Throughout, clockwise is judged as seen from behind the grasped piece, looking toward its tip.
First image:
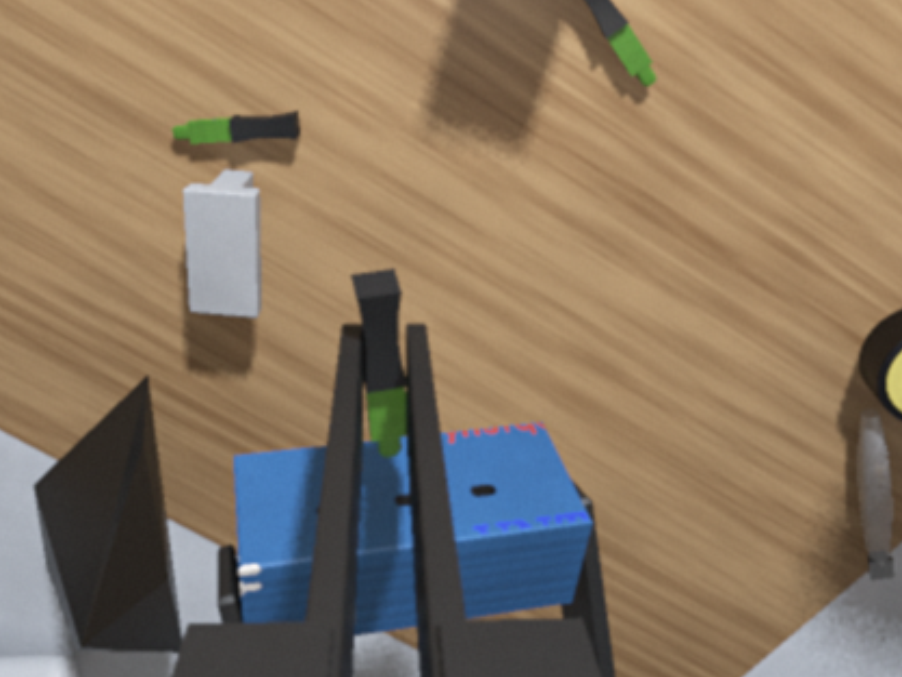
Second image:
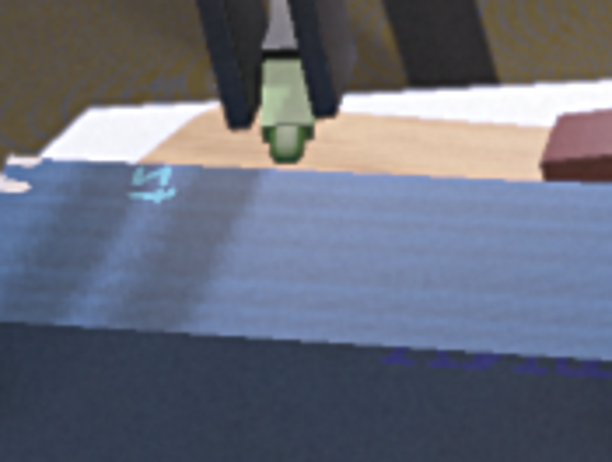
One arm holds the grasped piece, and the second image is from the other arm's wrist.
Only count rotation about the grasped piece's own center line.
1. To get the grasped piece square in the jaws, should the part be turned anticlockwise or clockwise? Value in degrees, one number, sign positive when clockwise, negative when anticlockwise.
9
